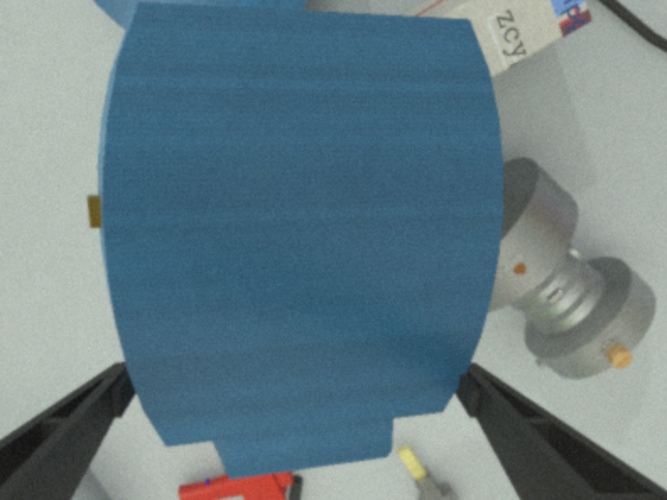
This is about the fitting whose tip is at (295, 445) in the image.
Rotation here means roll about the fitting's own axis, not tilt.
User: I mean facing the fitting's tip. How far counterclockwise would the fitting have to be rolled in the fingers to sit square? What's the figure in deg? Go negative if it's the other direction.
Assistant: 17
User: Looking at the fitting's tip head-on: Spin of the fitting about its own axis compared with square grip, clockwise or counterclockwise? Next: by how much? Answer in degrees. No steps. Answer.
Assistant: 17 degrees clockwise
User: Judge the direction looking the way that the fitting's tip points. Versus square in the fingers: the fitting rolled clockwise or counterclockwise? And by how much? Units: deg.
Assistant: 17 degrees counterclockwise
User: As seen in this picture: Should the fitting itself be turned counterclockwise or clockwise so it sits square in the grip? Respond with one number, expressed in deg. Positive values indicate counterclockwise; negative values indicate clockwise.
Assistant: -17
